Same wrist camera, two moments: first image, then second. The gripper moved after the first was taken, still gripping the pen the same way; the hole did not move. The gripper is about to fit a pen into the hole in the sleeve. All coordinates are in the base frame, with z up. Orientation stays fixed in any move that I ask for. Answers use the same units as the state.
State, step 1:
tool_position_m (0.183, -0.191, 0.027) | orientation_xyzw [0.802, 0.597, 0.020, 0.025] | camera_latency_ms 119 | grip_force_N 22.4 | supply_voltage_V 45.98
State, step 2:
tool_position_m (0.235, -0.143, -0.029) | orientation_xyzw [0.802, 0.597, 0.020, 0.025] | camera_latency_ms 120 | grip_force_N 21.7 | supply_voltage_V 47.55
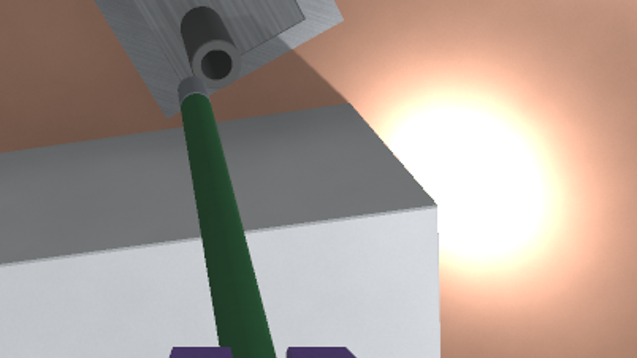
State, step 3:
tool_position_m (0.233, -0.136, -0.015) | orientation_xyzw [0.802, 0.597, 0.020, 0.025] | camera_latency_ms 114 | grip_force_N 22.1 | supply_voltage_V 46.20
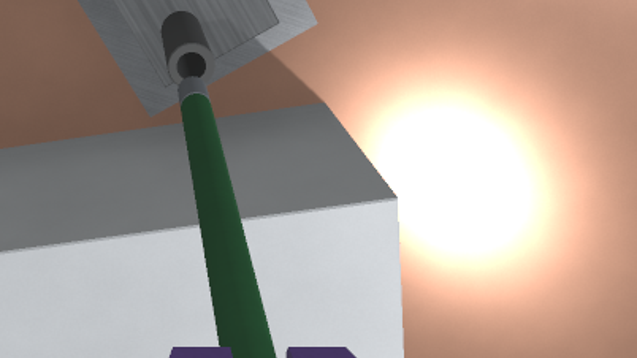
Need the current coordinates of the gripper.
(0.233, -0.136, -0.015)
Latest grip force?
22.1 N
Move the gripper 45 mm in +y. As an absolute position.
(0.233, -0.091, -0.015)
